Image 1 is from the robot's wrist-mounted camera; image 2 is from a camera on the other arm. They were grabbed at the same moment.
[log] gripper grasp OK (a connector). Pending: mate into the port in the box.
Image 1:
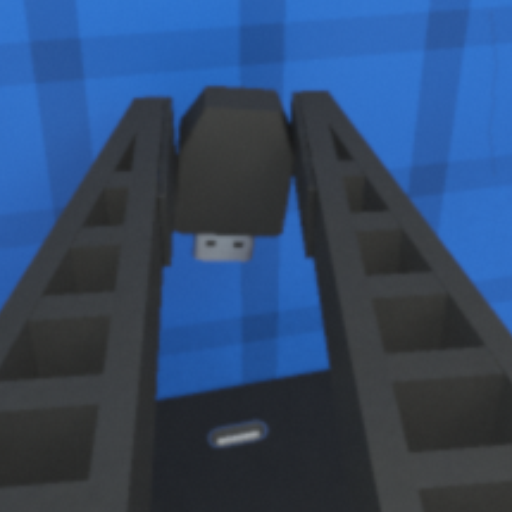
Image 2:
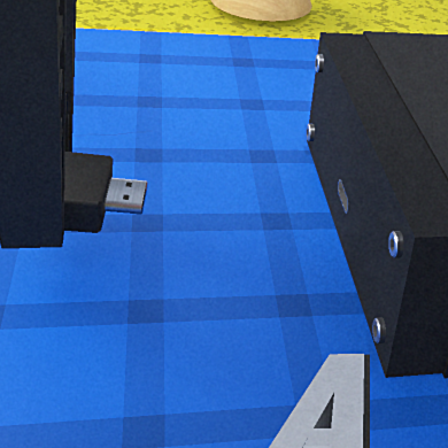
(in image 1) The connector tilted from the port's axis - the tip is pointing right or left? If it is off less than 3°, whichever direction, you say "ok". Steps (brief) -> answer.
Tip at [222, 255]
20 mm back along its center line: [237, 136]
If it were straight, that would be at [217, 133]
The difference has a component of 19.5 px right
At about 8.11 px/mm, that's 19.5 / 8.11 = 2.4 mm
Its back end leans asin(2.4 / 20) = 7° that way, so its tip points left
Answer: left
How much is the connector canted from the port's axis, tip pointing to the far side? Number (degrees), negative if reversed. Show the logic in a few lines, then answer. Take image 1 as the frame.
Tip at [222, 255]
20 mm back along its center line: [237, 136]
If it were straight, that would be at [217, 133]
The difference has a component of 3.3 px to the near side
At about 4.57 px/mm, that's 3.3 / 4.57 = 0.7 mm
Its back end leans asin(0.7 / 20) = 2° that way, so its tip points to the far side
Answer: 2
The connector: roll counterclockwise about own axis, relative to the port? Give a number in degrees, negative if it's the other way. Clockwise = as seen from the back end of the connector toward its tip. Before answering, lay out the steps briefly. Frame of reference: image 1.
Across its tip, its midline runs from [191, 254] to [252, 256]
Matched to the port, that would run from [192, 257] to [251, 253]
So it's rolled about 7° clockwise
Answer: -7
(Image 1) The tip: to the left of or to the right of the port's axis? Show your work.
Tip at [222, 255], port at [238, 434]
Gap along the axis ≈ 39.2 mm
Pushed straight in, it lands at [229, 442]
Its miss has a component of 8.8 px left
Scale that way ≈ 6.32 px/mm
Offset = 8.8 / 6.32 = 1.4 mm
Answer: left
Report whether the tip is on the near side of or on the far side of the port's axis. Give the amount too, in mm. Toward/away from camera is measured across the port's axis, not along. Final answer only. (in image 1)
1.5 mm to the near side
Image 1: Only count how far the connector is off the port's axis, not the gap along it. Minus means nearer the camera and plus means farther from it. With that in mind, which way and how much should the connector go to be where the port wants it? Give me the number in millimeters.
+1.5 mm
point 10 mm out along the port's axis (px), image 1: [236, 391]
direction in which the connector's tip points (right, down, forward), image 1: [-0.15, 0.85, 0.51]
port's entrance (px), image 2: [343, 195]
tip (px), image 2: [145, 197]
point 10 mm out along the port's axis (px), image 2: [295, 196]
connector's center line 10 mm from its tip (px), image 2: [90, 192]
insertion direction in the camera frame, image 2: [0.96, 0.01, 0.27]
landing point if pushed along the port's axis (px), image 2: [345, 195]
